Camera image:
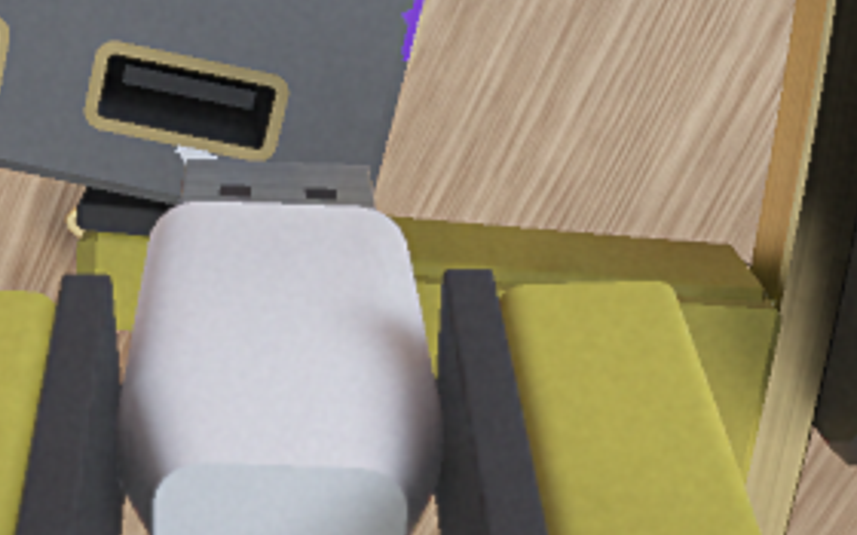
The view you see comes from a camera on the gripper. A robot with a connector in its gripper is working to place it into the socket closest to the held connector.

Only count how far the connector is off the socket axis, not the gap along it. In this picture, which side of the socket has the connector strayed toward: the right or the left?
It has strayed toward the right.
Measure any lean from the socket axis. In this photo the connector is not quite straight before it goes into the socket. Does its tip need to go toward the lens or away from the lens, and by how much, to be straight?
Away from the lens, 3°
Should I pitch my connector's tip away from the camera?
Yes.
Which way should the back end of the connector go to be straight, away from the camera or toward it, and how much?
Toward the camera, 3 degrees.
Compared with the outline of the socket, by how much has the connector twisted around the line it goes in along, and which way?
Anticlockwise, 11°.
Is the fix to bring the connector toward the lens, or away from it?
Toward the lens, 3.5 mm.
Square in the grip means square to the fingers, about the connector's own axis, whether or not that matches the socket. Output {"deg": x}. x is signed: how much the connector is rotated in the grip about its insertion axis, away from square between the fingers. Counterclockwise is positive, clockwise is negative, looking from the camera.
{"deg": -3}
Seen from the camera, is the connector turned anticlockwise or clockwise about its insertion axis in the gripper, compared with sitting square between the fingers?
Clockwise
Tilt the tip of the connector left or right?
Left
